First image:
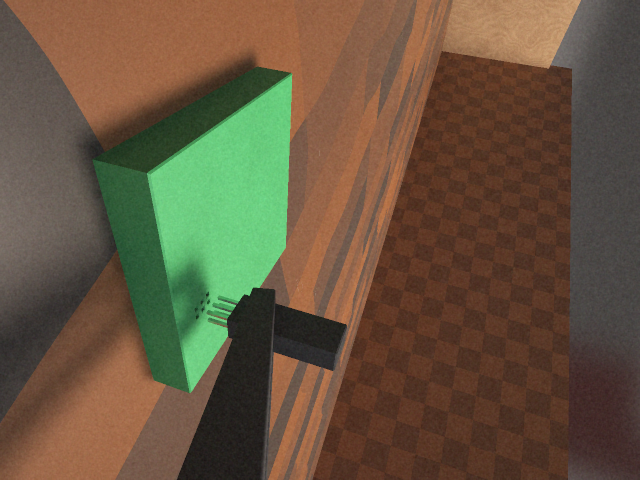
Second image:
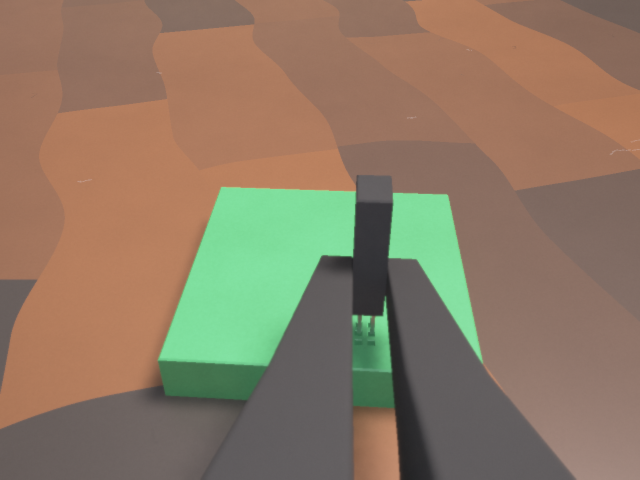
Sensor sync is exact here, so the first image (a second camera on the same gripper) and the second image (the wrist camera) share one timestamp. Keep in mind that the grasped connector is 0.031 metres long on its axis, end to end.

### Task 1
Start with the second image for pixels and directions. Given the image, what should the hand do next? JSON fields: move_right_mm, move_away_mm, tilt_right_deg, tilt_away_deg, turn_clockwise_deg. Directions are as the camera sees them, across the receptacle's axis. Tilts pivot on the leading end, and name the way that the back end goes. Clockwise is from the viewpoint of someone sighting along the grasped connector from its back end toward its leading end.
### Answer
{"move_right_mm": 0.0, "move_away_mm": -0.1, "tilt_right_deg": 0, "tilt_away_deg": 0, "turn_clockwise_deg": 0}
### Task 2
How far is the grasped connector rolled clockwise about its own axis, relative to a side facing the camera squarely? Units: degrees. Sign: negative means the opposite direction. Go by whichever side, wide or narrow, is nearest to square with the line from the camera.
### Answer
-2.7
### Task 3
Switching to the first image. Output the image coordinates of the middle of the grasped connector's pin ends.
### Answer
(213, 308)
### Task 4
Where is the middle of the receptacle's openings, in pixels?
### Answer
(202, 305)
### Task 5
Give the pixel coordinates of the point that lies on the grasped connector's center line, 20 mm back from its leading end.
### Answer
(292, 332)
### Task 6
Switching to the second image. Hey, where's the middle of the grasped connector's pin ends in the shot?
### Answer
(365, 323)
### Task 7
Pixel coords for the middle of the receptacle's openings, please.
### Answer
(364, 333)
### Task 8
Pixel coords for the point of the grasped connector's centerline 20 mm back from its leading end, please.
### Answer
(370, 242)
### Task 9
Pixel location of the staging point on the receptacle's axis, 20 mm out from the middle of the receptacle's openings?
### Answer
(370, 254)
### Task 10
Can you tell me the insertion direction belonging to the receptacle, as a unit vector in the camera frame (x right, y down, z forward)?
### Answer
[0.00, 0.80, 0.60]
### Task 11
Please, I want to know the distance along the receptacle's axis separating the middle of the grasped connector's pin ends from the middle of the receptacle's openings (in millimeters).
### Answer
2.8
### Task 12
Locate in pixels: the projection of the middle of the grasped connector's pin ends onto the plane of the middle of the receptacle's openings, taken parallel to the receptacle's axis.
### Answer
(364, 333)
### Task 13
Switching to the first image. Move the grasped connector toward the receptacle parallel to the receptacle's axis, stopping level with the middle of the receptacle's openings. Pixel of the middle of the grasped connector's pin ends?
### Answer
(203, 305)
